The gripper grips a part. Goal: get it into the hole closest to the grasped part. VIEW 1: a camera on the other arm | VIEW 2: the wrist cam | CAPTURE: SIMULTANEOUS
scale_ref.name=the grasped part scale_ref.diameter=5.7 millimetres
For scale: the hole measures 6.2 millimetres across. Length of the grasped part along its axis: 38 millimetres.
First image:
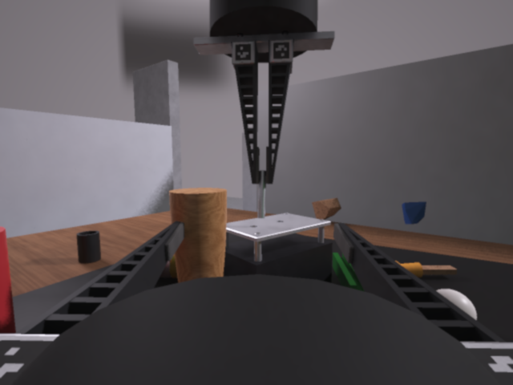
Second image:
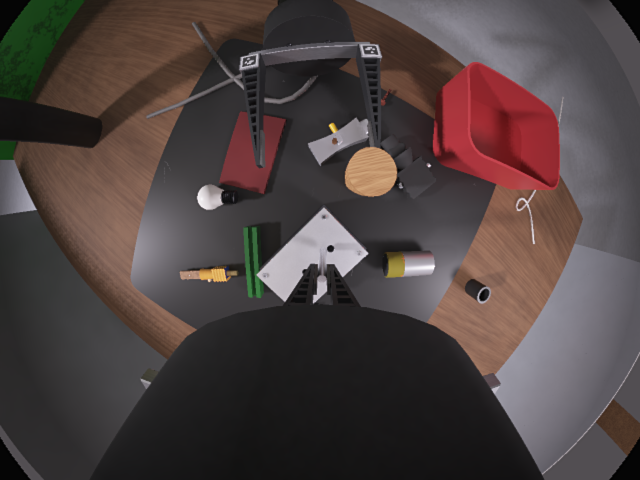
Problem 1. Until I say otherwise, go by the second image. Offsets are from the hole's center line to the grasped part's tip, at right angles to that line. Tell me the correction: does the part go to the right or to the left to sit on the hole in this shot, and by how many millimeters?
To the right, 6.0 millimeters
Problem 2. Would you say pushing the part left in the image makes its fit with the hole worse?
Yes
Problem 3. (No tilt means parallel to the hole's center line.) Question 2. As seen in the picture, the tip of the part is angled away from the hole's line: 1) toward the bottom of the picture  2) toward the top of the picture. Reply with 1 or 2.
2
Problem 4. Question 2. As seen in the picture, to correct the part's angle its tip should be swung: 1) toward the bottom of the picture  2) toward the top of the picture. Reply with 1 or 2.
1
